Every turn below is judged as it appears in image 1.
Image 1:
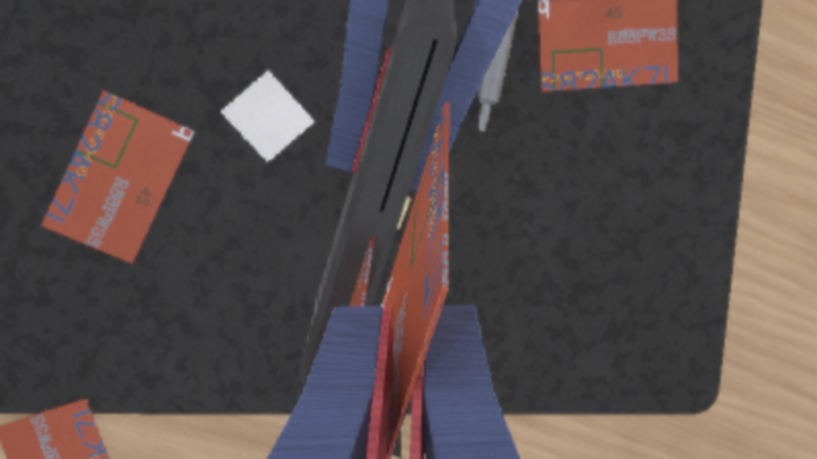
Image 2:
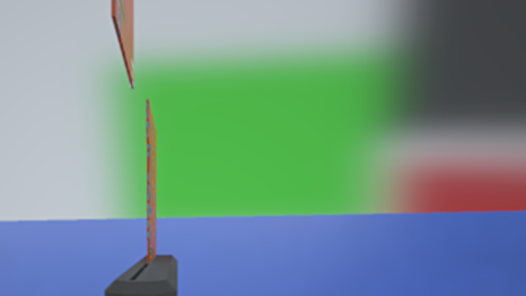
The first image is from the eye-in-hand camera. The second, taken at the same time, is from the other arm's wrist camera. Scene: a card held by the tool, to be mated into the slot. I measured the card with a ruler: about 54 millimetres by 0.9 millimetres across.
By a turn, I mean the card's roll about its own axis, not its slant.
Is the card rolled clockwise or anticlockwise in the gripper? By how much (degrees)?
clockwise, 17°

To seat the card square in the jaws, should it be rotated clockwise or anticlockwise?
anticlockwise

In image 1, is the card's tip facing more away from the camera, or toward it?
away
